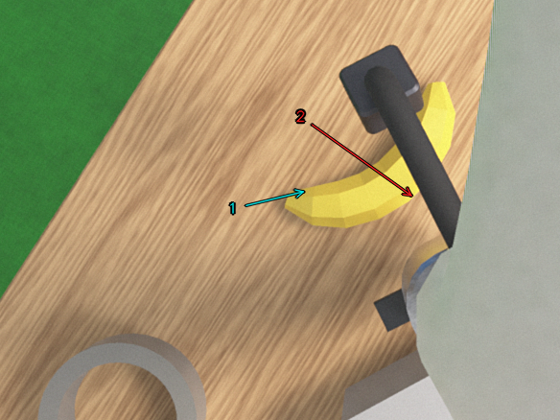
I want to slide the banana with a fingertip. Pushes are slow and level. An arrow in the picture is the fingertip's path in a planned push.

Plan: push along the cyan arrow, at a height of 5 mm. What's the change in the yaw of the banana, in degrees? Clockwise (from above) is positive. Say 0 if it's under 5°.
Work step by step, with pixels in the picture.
The push goes from (245, 205) to (303, 191).
In the picture, it goes mostly right.
The center of mass is at (386, 171).
The push's line passes through the center of mass.
Pushing right, through the center of mass, slides it with almost no turn.
Answer: 0
